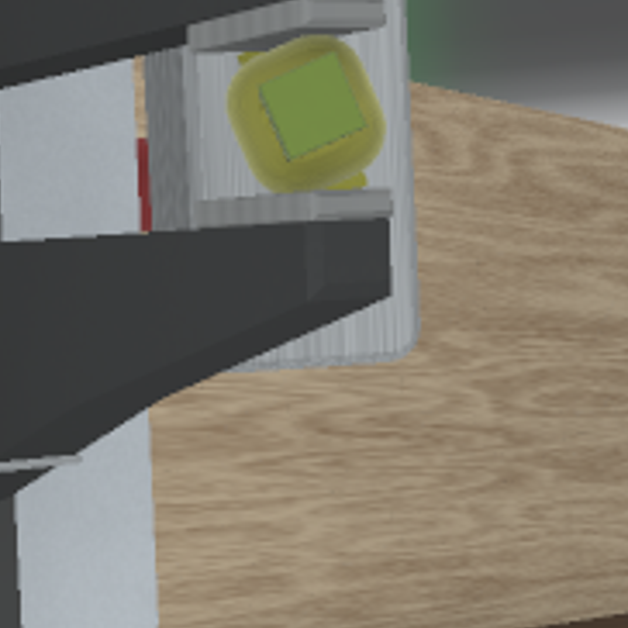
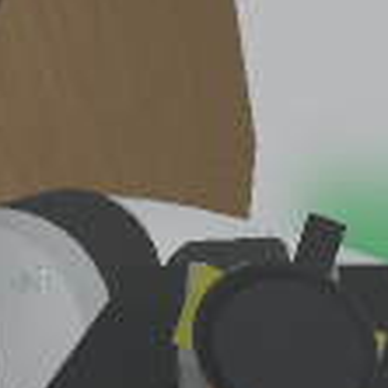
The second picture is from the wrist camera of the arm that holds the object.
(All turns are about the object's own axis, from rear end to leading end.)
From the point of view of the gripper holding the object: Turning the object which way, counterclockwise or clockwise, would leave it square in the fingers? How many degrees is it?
counterclockwise, 21°

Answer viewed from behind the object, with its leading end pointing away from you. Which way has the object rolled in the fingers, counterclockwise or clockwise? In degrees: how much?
clockwise, 21°

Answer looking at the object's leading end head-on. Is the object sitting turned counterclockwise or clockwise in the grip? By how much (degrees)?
counterclockwise, 21°
